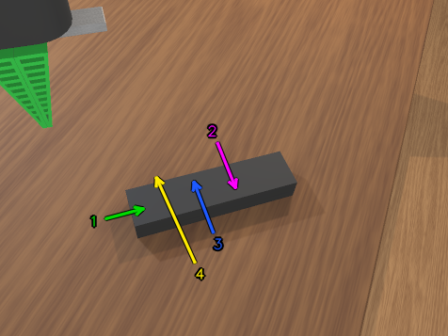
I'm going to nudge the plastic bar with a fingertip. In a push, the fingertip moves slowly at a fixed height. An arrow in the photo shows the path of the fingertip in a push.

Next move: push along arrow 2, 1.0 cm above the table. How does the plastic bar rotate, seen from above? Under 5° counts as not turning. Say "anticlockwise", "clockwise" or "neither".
clockwise

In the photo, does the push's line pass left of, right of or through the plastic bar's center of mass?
Right of it

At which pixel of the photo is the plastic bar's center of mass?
(211, 192)
